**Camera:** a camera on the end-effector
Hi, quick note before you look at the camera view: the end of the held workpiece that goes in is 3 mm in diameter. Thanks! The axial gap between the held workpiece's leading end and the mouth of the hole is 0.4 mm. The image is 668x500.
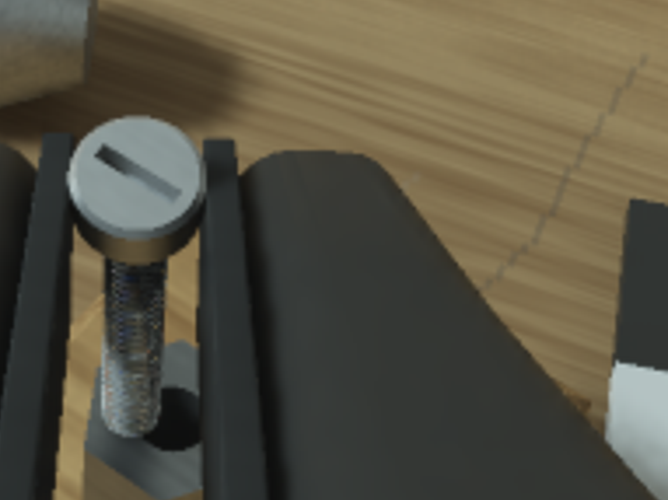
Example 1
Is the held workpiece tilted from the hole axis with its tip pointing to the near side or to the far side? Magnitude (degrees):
10° to the far side
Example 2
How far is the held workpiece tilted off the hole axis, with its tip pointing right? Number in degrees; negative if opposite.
0
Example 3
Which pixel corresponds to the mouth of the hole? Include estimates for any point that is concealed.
(172, 418)
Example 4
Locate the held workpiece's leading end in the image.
(130, 411)
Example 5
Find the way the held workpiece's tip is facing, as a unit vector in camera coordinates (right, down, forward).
[0.05, 0.52, 0.85]
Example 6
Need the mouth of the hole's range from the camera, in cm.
11.6 cm
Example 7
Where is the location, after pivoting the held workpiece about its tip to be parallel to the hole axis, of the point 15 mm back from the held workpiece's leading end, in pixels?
(139, 242)
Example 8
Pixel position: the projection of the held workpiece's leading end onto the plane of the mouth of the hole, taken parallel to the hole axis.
(130, 415)
